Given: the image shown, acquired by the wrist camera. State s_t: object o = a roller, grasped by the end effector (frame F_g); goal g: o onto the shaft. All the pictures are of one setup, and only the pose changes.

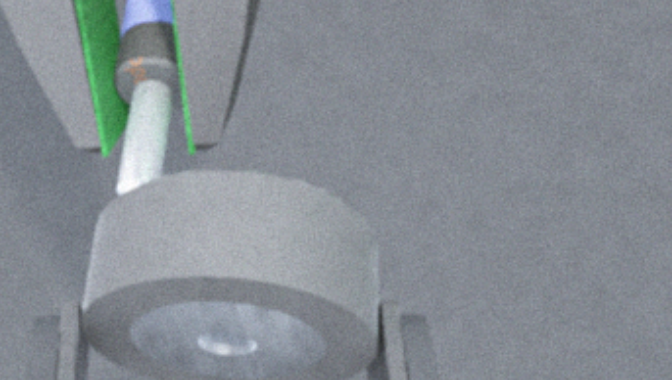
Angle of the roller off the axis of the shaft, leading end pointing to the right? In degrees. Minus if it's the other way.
-1
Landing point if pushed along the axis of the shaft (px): (243, 161)
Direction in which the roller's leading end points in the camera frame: [0.10, -0.90, 0.43]

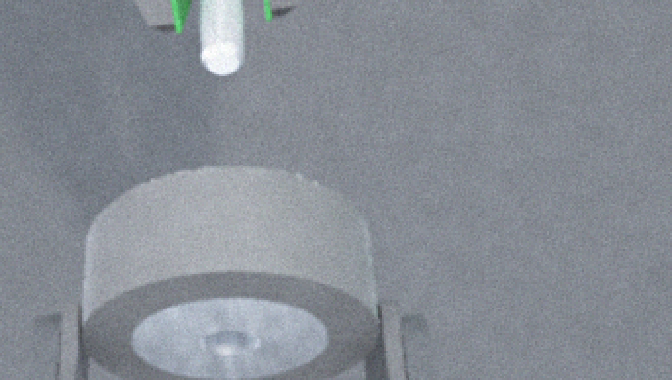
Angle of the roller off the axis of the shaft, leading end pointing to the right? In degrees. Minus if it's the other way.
0
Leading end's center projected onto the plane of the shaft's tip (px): (223, 63)
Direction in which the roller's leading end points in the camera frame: [0.00, -0.89, 0.46]

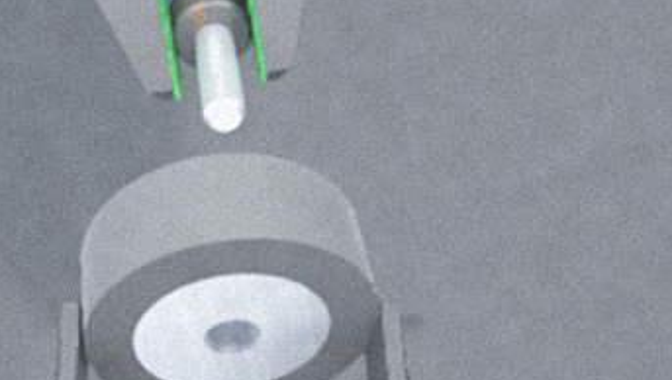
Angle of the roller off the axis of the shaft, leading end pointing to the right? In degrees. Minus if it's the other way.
-1
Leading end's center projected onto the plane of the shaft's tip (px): (202, 123)
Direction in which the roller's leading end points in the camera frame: [-0.09, -0.79, 0.61]

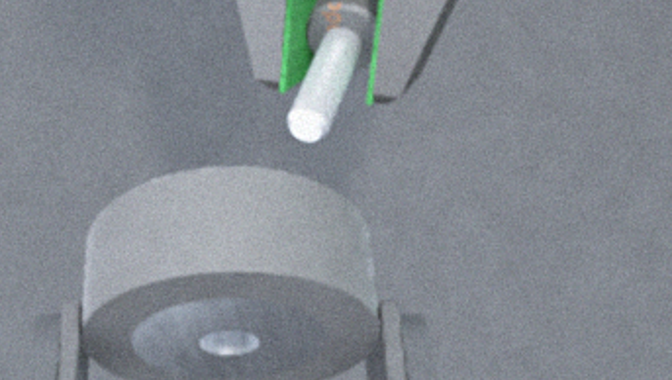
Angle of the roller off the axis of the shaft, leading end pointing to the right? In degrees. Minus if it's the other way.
-22
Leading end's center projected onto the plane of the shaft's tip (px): (289, 107)
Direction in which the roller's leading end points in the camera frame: [0.00, -0.89, 0.46]

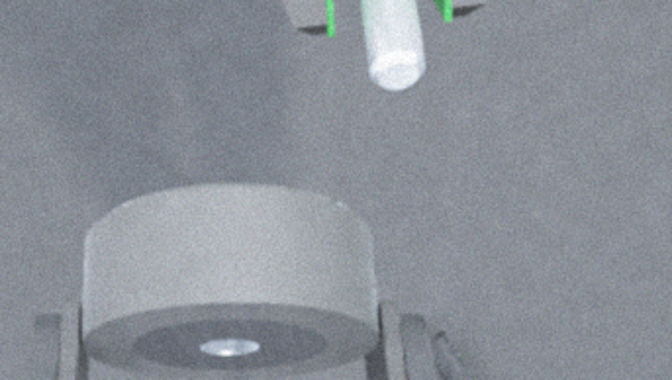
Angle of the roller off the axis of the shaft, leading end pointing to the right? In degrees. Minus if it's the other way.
1
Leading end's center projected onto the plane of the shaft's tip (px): (225, 172)
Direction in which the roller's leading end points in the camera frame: [-0.01, -0.95, 0.31]

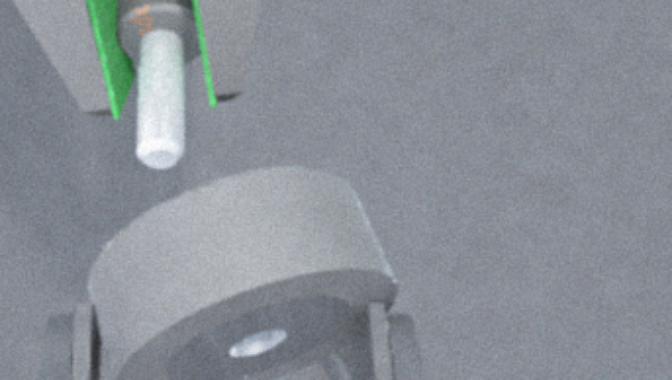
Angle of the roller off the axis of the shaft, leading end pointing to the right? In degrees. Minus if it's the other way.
-18
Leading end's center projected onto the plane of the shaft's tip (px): (220, 165)
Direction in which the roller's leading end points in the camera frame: [-0.30, -0.87, 0.38]

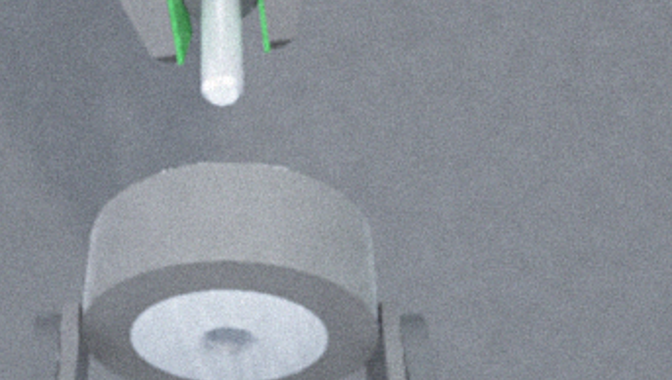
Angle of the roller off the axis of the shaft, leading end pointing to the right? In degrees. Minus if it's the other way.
2
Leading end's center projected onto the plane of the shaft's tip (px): (226, 68)
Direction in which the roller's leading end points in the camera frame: [0.04, -0.86, 0.51]

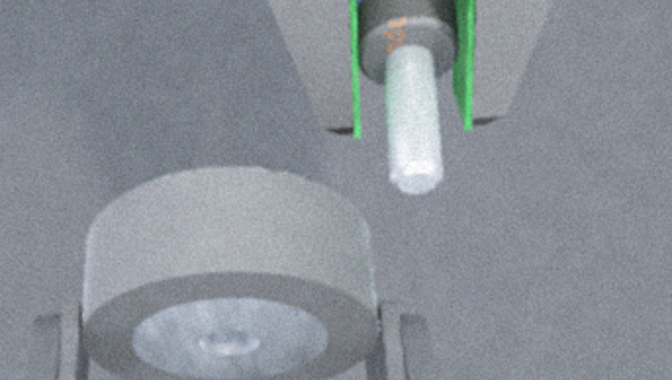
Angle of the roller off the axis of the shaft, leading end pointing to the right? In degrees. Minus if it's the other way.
-4
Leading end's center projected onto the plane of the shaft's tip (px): (228, 215)
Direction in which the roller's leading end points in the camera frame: [0.00, -0.89, 0.46]
